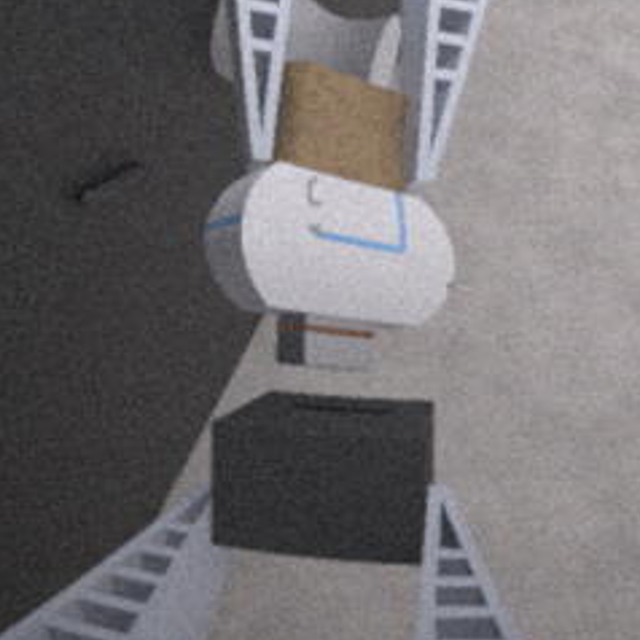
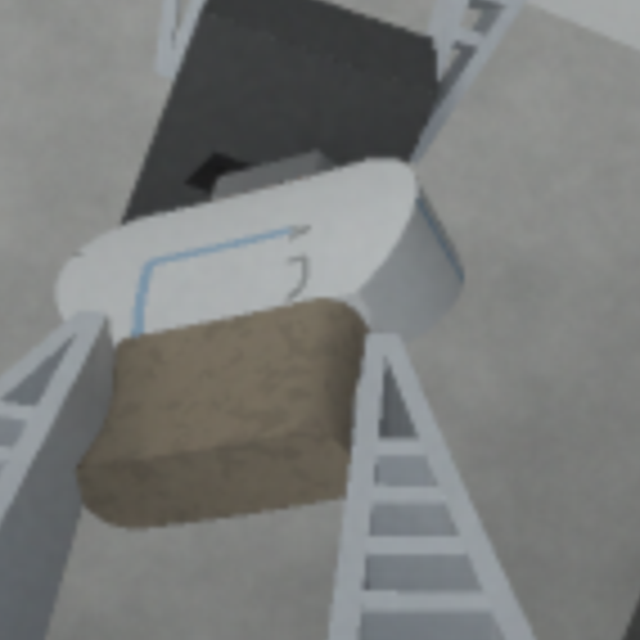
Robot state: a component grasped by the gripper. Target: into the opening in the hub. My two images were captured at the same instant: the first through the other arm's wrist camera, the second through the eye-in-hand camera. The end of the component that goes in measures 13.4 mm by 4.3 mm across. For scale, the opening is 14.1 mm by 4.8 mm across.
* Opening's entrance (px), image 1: (343, 409)
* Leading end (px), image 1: (330, 368)
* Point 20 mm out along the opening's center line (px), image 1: (346, 265)
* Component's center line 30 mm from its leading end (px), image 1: (340, 150)
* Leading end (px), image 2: (278, 179)
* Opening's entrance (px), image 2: (258, 189)
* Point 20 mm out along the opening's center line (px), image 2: (235, 288)
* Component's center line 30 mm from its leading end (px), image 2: (231, 396)
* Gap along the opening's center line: 6.3 mm
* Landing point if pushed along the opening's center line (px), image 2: (284, 152)
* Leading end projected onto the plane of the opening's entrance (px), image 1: (329, 415)
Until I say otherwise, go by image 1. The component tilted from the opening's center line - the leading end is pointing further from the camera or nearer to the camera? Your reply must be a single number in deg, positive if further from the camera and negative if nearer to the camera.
-10
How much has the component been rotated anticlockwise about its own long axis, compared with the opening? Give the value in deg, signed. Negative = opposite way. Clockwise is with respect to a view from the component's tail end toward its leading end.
+43
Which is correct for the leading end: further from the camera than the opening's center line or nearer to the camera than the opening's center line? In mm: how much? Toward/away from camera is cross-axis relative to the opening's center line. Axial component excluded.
Nearer, 4.8 mm
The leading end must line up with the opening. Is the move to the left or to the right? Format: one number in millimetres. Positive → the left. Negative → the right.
-1.7
